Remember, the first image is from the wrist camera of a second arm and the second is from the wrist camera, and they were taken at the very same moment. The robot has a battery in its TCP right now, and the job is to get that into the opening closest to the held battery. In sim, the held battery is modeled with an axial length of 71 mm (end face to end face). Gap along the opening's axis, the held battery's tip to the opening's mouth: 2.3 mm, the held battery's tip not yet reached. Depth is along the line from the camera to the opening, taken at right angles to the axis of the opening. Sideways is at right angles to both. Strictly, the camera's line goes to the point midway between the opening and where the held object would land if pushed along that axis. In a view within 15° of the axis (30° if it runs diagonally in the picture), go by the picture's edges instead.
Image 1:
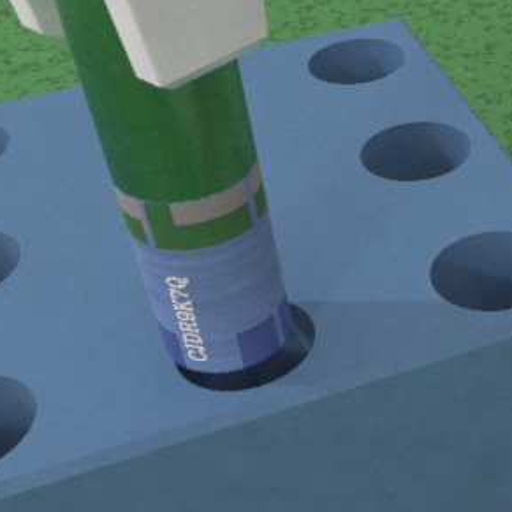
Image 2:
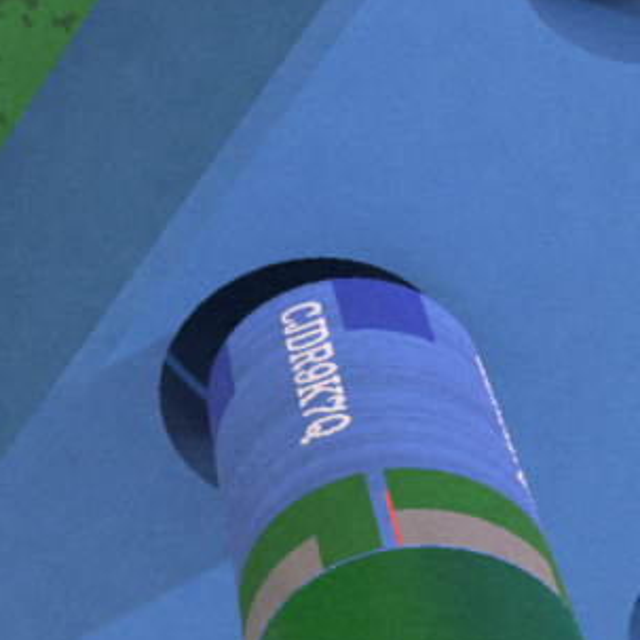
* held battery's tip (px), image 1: (229, 331)
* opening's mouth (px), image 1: (245, 342)
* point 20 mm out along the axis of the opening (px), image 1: (217, 248)
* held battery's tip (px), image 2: (343, 391)
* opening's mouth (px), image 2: (309, 387)
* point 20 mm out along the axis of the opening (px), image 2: (355, 537)
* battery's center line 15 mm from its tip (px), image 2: (372, 505)
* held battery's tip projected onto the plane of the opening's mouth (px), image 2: (338, 376)
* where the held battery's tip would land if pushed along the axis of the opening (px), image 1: (232, 341)
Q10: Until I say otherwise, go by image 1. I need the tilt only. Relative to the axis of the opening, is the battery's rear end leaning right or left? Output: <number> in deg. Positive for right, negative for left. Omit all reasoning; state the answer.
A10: 1.9
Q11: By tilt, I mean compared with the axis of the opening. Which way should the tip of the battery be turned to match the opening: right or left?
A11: Right
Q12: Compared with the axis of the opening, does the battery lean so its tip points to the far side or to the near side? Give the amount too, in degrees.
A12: 1.0° to the far side
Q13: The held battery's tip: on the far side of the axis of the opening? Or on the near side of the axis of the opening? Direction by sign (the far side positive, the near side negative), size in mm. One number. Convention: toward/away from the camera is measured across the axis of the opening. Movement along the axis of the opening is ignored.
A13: 1.3
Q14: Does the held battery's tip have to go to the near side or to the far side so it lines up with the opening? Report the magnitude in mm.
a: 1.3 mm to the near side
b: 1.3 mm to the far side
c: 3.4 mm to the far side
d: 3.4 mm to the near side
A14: a
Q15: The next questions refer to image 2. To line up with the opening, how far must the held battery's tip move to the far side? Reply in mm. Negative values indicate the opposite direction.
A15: 0.3
